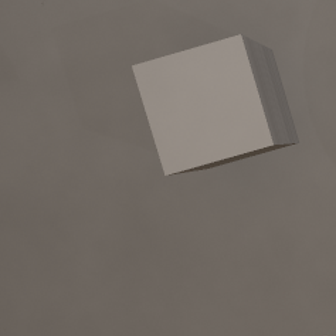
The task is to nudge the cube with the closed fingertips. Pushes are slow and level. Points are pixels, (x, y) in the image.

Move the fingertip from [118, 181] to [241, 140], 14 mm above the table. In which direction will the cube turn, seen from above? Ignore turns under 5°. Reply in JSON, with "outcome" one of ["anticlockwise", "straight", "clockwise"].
{"outcome": "anticlockwise"}

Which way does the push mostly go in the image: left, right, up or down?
right
